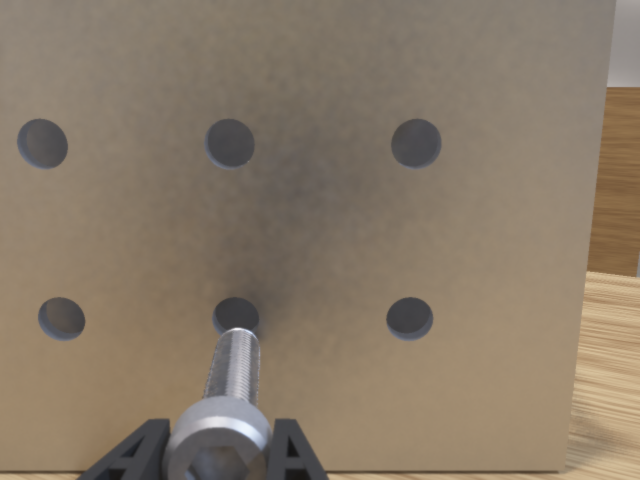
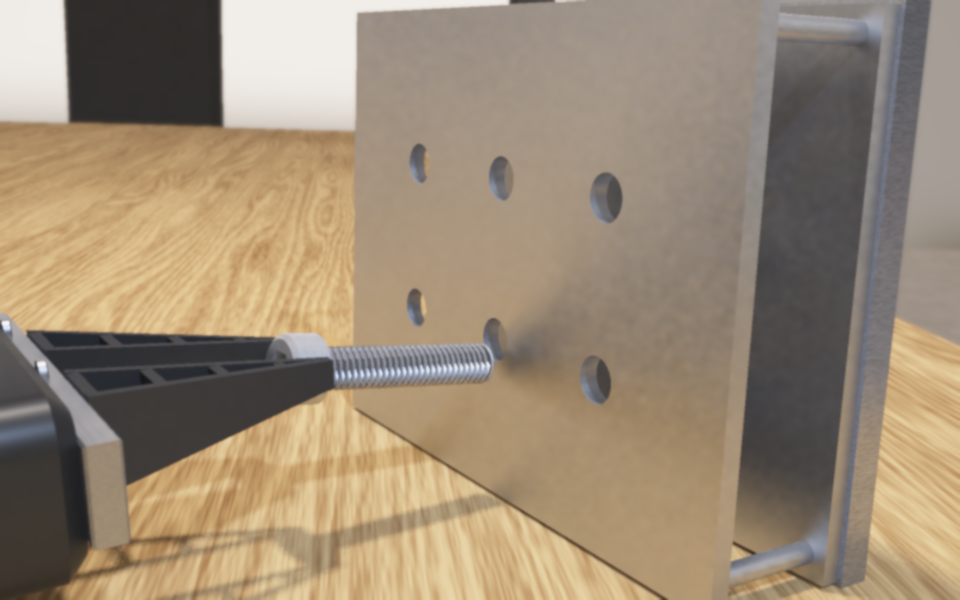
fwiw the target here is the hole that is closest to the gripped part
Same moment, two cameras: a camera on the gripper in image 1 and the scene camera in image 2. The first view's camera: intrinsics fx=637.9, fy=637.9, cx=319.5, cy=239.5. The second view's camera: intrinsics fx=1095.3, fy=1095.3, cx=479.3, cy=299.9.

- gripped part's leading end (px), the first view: (238, 348)
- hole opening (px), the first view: (235, 319)
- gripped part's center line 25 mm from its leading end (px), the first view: (231, 390)
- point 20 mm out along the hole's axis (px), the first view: (222, 357)
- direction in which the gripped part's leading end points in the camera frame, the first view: [-0.07, -0.14, 0.99]
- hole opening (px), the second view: (494, 339)
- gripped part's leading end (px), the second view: (482, 363)
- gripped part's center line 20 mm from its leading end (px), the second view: (414, 365)
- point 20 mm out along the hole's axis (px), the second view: (424, 348)
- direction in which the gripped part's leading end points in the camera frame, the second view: [0.79, 0.01, 0.61]
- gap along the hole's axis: 3.9 mm
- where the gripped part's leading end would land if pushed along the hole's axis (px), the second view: (496, 361)
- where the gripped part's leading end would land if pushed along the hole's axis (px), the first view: (240, 341)
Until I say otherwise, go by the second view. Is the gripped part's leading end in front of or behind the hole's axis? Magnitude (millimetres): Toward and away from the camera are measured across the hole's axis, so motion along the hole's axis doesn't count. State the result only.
0.8 mm behind
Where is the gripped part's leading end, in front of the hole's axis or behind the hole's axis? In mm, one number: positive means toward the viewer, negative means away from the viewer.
-0.8
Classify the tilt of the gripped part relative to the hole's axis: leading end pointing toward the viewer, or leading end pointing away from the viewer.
away
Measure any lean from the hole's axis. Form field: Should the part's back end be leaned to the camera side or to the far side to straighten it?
The back end should be leaned 6° to the far side.
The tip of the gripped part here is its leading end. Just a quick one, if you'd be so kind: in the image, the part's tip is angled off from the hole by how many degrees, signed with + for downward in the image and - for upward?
+5°
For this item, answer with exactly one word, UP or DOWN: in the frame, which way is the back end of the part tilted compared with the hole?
UP
